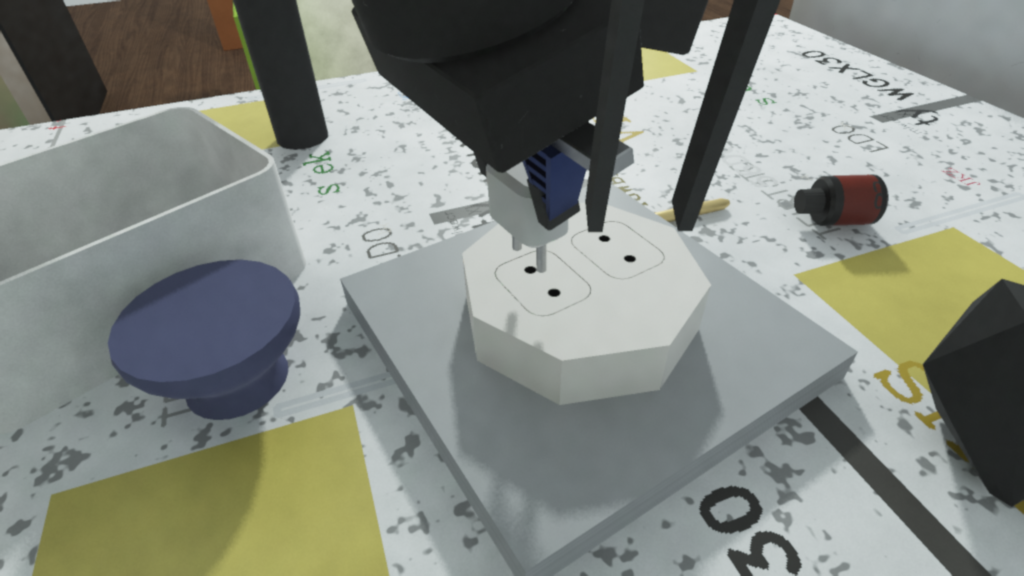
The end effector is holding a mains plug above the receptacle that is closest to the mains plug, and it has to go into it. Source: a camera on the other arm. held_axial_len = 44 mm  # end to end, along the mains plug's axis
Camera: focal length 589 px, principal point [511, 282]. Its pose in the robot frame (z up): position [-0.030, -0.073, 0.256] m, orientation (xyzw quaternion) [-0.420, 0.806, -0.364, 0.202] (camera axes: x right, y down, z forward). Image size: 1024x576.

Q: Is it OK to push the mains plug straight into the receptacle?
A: Not yet. Shift the mains plug 5.8 mm right and 3.8 mm away from the camera. Then slide it straight in.
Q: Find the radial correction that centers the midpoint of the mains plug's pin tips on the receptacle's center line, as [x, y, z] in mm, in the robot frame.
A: [-0.4, -7.0, 0.0]
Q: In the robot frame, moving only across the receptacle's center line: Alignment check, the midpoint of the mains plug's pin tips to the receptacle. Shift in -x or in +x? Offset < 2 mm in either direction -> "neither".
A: neither
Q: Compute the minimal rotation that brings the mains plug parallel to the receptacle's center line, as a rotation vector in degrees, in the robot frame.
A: [0, -2, 0]
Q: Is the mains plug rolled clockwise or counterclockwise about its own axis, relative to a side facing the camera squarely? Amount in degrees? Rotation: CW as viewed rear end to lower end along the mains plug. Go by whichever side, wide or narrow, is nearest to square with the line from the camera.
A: counterclockwise, 32 degrees
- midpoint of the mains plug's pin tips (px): [529, 259]
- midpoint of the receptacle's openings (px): [542, 281]
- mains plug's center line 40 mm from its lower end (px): [526, 177]
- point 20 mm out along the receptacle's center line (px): [542, 245]
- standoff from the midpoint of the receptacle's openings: 15.5 mm
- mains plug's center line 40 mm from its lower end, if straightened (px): [529, 178]
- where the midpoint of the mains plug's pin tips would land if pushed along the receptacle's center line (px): [529, 286]
